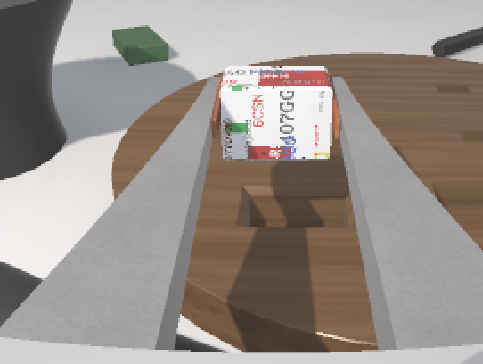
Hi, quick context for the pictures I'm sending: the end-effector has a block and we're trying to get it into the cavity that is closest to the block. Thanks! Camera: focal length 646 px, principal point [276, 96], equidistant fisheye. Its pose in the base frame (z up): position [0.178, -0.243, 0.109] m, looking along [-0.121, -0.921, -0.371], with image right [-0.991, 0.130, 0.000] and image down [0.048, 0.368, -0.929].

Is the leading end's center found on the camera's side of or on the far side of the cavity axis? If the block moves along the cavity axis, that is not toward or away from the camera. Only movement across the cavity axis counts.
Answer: Camera's side
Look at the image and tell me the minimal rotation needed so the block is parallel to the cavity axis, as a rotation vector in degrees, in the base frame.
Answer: [0, 0, 0]
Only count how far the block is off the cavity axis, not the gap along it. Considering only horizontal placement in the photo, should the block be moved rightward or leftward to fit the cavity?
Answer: It should be moved rightward.
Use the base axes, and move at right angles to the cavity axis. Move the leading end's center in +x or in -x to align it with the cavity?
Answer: -x
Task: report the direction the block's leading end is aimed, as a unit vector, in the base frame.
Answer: [0.00, 0.00, -1.00]
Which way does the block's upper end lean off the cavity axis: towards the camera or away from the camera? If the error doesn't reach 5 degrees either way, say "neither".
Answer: neither
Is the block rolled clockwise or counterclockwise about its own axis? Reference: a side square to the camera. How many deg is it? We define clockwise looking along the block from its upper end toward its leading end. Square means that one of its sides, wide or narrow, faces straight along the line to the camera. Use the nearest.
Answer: 0.0 degrees
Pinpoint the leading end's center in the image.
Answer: [276, 147]
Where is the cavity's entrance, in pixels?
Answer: [296, 206]
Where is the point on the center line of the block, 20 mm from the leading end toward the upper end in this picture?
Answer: [276, 76]
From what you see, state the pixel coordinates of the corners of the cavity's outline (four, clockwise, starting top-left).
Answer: [249, 189], [345, 190], [349, 224], [243, 222]
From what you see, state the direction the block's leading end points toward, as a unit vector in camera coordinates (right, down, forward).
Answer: [0.00, 0.93, 0.37]
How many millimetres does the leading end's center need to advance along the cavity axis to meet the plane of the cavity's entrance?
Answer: 19.2 mm
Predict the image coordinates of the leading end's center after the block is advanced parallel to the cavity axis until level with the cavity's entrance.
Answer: [276, 209]
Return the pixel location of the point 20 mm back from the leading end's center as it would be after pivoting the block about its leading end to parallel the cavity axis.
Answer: [276, 76]
